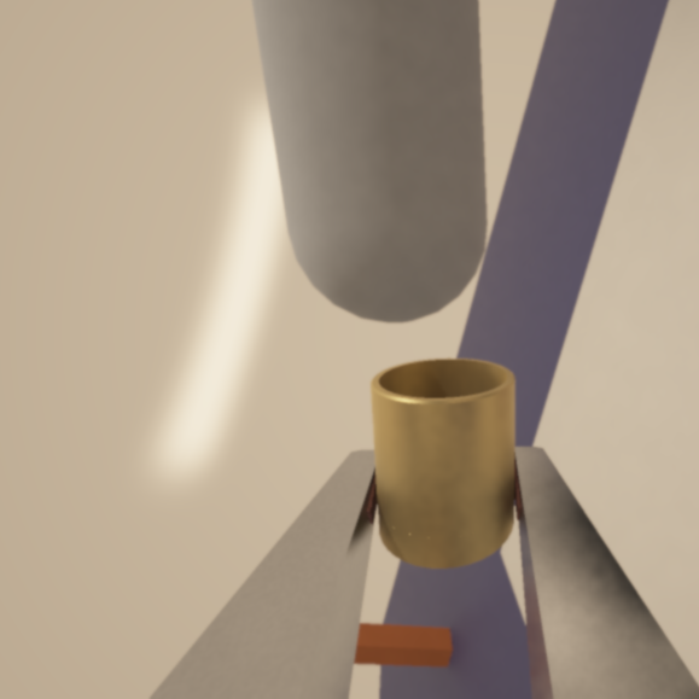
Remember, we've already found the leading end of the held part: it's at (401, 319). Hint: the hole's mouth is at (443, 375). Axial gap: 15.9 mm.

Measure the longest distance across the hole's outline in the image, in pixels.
128 px

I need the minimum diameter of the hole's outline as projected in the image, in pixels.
38 px

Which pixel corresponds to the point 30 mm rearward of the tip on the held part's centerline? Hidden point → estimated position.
(377, 68)

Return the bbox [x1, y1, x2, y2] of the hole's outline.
[378, 359, 507, 398]

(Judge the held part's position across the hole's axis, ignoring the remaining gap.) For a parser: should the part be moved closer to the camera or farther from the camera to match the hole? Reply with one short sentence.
It should be moved farther from the camera.

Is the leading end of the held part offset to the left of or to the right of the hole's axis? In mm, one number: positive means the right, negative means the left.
-7

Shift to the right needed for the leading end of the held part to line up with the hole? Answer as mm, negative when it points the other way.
7

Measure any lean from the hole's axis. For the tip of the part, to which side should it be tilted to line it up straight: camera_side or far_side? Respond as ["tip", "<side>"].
["tip", "camera_side"]

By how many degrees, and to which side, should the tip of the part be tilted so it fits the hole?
3° to the left

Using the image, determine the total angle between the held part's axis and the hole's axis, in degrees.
4°
